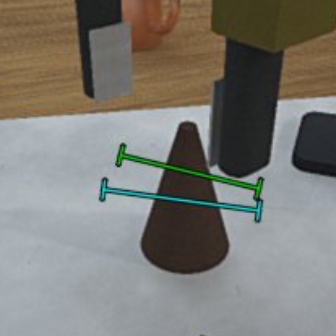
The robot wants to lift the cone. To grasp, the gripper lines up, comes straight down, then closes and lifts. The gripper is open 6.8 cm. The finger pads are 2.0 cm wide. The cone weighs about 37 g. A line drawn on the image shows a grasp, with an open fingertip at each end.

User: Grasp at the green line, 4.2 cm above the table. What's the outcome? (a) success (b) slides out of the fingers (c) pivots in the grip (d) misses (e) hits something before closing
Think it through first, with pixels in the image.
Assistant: Open fingertips: (120, 155) and (258, 188)
Way in: clear.
The fingers overlap it by 2.4 cm from their tips.
Width at the pads: 2.0 cm
Once gripped, the pads press on it about 15° from head-on.
Weight: about 37 g
Center of mass: (185, 211), 0.0 cm horizontally from the middle of where it's gripped
The pads can hold that.
Answer: a
